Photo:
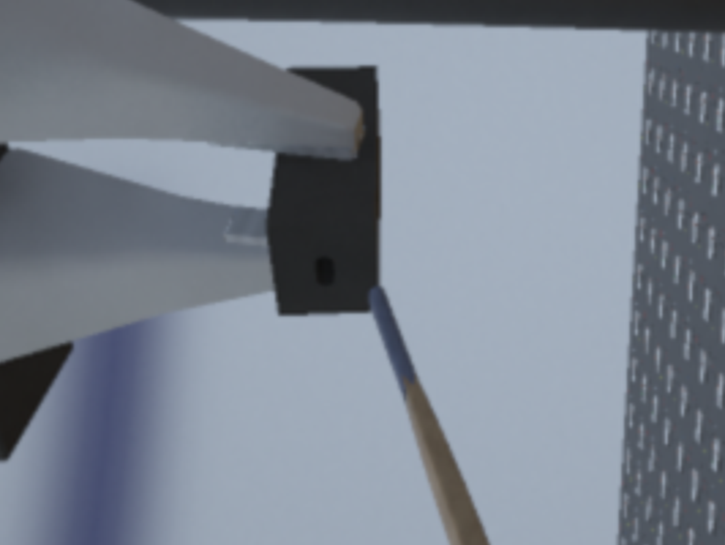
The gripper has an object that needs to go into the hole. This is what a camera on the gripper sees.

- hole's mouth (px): [324, 271]
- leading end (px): [376, 297]
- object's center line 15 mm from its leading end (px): [421, 416]
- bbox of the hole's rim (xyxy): [314, 256, 335, 285]
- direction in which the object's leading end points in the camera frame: [-0.38, -0.67, 0.64]
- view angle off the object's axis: 55 degrees
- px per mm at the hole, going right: 9.4
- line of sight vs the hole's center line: 45 degrees
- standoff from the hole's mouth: 3.2 mm
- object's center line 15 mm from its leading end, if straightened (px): [375, 413]
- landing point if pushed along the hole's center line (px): [377, 276]
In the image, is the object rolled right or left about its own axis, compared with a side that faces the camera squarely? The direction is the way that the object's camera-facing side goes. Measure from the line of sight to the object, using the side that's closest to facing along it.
right
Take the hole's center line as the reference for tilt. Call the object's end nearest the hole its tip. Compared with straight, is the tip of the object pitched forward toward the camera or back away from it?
The tip is pitched forward toward the camera.
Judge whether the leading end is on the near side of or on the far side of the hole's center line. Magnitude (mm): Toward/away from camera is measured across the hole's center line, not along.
0.6 mm to the far side
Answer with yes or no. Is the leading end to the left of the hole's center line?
no
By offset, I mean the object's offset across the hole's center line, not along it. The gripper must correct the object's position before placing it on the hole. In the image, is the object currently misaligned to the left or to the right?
To the right
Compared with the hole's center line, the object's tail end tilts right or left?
right
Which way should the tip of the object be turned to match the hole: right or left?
Right
